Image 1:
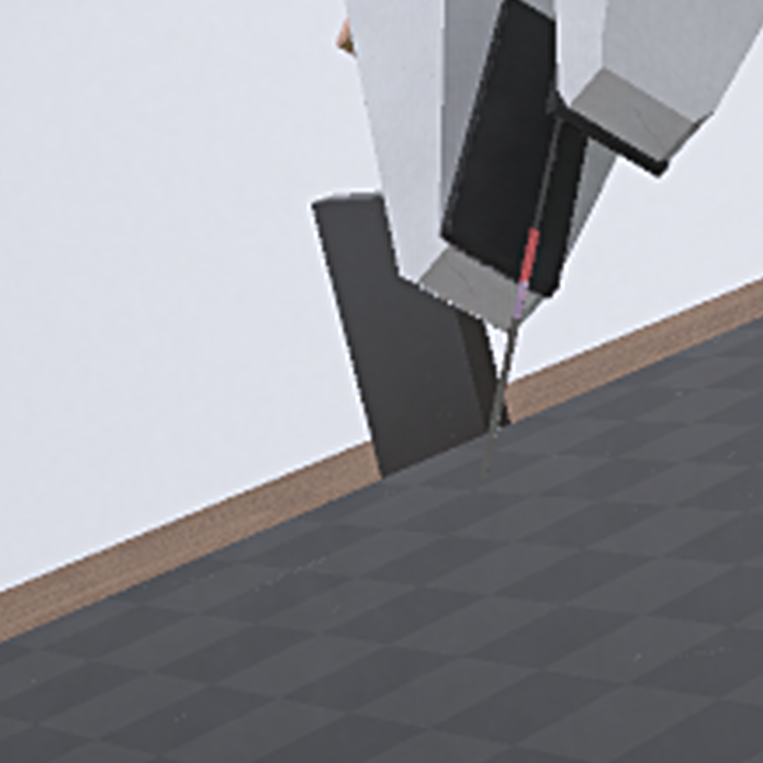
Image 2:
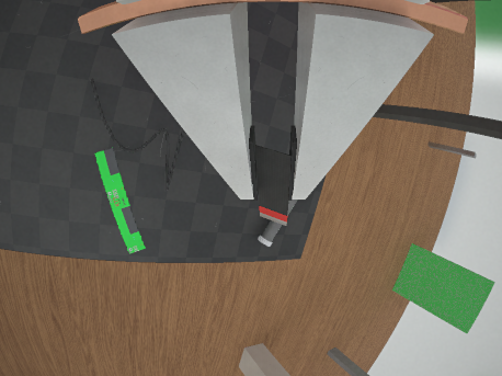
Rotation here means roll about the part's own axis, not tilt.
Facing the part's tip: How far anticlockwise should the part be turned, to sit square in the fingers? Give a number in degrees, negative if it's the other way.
-24

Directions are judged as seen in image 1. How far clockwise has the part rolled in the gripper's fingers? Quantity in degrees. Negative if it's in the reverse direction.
-24

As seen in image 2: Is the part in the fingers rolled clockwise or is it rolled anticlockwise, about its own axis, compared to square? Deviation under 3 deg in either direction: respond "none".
clockwise

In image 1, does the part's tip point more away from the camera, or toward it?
toward
